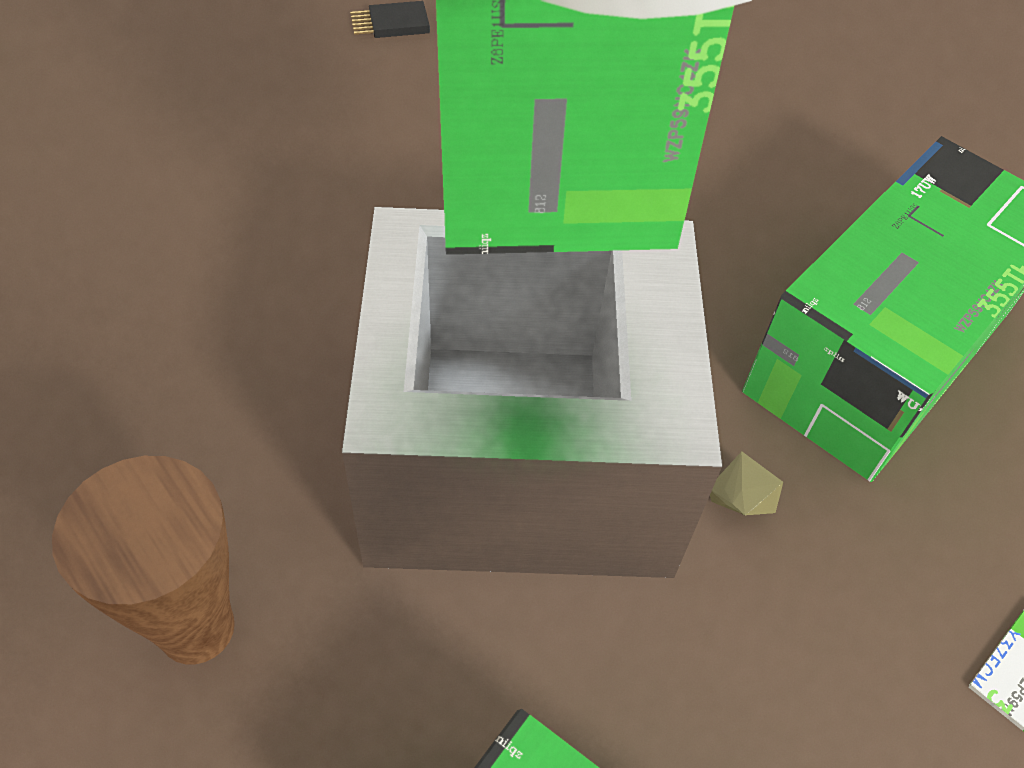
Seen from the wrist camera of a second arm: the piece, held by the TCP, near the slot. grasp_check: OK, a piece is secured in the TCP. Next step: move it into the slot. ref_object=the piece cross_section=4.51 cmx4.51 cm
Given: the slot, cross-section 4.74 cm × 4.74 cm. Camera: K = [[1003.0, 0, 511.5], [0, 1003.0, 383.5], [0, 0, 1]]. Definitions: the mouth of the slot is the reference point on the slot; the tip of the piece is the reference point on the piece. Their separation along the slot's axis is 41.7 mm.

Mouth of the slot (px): (519, 307)
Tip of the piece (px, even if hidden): (552, 173)
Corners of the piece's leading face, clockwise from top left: (445, 106), (643, 103), (673, 249), (449, 254)
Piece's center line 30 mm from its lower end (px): (562, 50)
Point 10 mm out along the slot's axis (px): (521, 280)
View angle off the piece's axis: 47.6°
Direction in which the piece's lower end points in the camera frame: [-0.03, 0.58, 0.81]
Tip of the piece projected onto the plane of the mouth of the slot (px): (539, 302)
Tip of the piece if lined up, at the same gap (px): (529, 179)
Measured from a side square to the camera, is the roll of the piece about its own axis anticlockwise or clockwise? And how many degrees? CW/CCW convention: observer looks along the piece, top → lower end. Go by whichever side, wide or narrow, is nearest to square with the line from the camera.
Anticlockwise, 7.8°
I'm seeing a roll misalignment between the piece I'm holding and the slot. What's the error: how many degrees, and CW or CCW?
4.3° CCW
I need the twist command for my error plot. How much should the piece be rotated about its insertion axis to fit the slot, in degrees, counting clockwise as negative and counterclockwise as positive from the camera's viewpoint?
-4.3°
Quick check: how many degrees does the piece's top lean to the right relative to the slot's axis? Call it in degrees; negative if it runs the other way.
-1.1
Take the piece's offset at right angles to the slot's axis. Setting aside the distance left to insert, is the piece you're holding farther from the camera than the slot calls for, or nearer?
Farther
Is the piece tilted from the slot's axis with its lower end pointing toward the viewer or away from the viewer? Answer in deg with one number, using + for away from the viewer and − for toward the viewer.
-0.7
